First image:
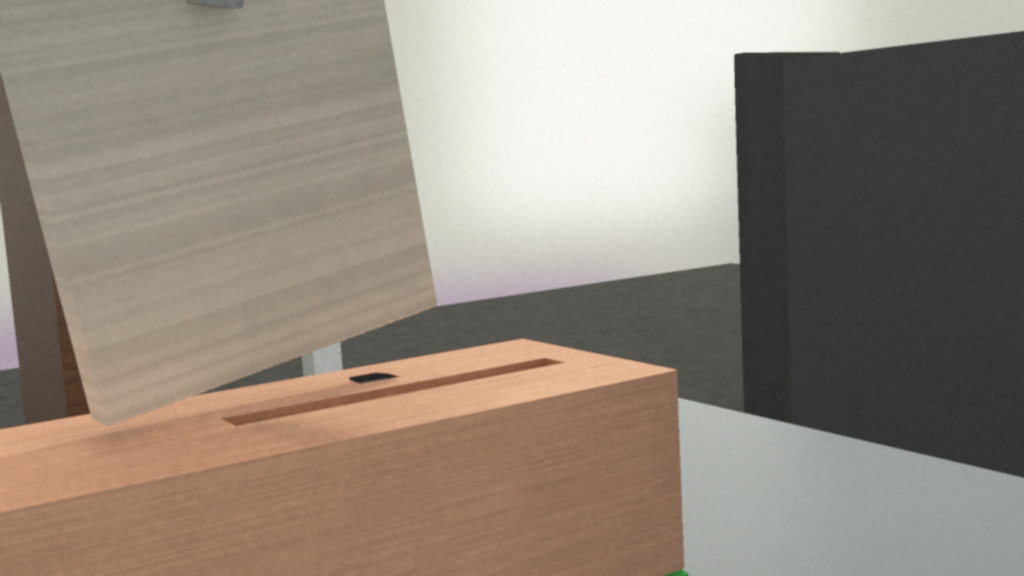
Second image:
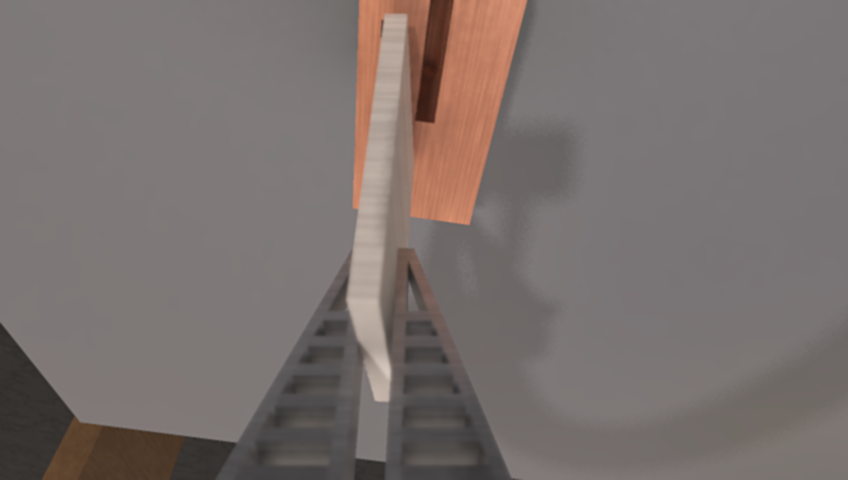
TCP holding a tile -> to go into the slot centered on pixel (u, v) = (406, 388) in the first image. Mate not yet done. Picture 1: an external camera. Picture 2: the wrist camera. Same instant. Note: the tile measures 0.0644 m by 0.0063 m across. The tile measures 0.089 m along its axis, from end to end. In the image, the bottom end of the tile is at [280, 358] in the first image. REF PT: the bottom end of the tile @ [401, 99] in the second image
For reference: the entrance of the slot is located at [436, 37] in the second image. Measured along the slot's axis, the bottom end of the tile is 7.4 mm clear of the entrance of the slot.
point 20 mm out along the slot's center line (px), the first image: [398, 275]
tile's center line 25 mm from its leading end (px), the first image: [250, 216]
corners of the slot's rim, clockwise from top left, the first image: [220, 418], [545, 357], [566, 362], [235, 426]
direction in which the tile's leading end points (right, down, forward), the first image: [0.15, 0.96, 0.26]
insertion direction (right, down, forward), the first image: [0.06, 0.99, 0.13]
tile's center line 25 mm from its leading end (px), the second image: [395, 158]
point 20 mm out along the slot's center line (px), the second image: [431, 73]
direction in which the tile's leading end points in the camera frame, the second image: [0.05, -0.84, 0.54]
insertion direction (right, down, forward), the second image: [0.09, -0.74, 0.66]
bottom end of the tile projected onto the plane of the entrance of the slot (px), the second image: [403, 87]
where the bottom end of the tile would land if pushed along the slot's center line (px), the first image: [283, 399]

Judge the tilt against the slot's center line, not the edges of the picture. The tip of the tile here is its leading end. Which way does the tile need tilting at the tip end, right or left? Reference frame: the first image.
Left

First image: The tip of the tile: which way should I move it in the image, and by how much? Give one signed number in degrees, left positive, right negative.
7°

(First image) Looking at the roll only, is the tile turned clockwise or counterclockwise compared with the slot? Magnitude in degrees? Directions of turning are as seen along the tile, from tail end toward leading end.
7 deg counterclockwise

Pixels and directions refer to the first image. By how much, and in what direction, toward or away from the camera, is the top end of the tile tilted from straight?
7° toward the camera

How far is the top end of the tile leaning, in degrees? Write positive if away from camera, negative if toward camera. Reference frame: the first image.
-7°

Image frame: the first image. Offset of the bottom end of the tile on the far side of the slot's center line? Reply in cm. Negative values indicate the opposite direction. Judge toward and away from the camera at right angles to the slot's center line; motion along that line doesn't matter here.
-0.04

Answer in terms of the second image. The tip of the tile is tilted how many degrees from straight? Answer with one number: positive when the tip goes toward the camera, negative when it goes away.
+9°

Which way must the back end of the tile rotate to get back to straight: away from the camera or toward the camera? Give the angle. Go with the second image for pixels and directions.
Toward the camera, 9°

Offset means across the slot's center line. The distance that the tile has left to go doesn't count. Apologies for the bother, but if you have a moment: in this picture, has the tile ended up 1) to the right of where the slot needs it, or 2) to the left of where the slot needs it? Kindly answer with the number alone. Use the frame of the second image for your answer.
2

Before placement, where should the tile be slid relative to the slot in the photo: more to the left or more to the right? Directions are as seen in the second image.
It should be slid more to the right.
